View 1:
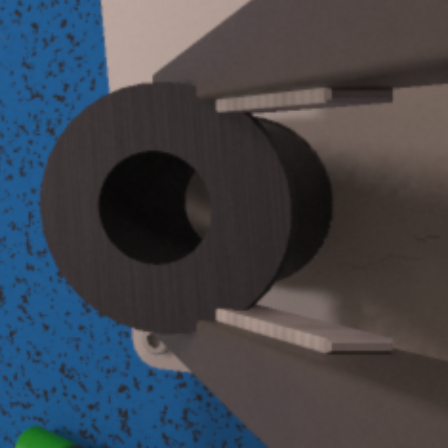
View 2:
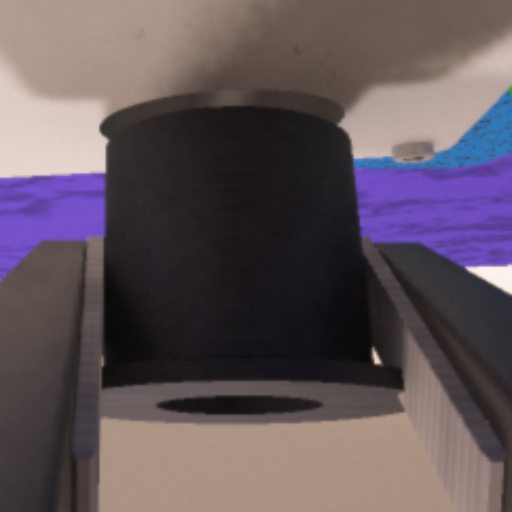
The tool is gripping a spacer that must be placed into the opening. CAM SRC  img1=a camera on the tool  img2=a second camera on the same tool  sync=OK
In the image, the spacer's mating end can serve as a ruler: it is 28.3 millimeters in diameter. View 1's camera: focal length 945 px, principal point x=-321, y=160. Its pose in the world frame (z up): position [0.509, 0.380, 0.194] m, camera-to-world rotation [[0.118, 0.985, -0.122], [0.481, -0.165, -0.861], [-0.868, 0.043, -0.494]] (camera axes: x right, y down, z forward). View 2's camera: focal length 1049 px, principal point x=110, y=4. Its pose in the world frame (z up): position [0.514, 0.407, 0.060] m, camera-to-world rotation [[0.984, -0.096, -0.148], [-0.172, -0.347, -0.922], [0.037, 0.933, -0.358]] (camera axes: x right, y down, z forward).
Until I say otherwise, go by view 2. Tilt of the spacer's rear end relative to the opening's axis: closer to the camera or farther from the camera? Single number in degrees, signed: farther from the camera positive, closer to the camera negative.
-6

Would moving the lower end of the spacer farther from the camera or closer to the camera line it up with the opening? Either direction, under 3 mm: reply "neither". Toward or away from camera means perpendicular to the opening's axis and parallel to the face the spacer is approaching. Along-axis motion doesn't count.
neither

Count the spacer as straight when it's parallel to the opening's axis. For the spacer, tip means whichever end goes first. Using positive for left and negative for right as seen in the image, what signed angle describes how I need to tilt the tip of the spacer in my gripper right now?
2°
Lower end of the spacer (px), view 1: x=237, y=202
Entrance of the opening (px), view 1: x=241, y=199
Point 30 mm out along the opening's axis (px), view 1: x=131, y=211
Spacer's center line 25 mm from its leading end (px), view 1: x=161, y=207
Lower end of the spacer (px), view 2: x=226, y=150
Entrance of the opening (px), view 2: x=220, y=124
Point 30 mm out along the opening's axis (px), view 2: x=241, y=394
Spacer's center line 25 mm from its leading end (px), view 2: x=237, y=377
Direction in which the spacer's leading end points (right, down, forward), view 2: [0.01, -0.89, 0.46]
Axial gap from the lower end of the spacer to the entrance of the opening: 4 mm
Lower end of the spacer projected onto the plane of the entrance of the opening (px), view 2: x=224, y=121
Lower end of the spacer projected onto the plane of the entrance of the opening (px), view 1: x=249, y=201

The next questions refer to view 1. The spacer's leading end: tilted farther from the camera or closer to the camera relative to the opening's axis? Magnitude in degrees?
Farther, 6 deg

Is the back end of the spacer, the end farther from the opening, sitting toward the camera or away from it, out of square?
Toward the camera

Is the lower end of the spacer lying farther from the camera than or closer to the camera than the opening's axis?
Closer
